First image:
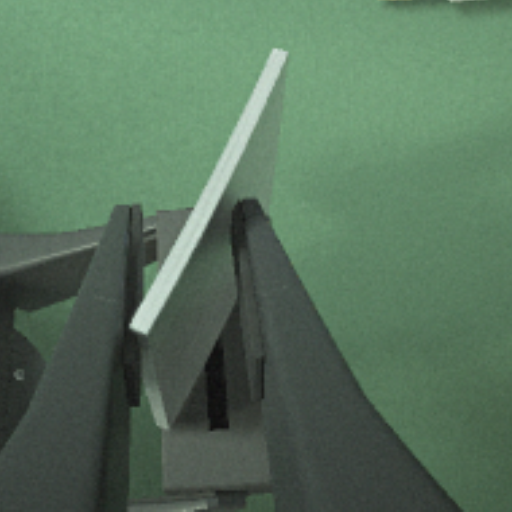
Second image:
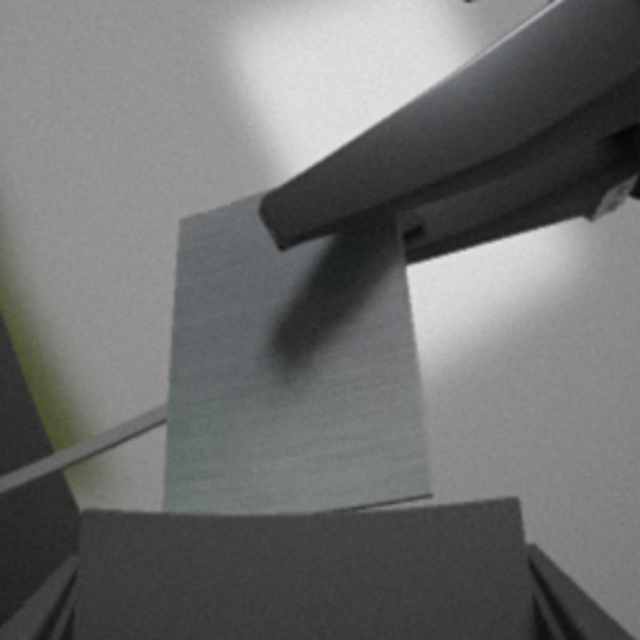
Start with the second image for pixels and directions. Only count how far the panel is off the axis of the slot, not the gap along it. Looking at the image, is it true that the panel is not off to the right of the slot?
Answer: No
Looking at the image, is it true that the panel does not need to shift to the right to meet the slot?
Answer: Yes
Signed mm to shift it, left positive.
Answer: 3.3 mm
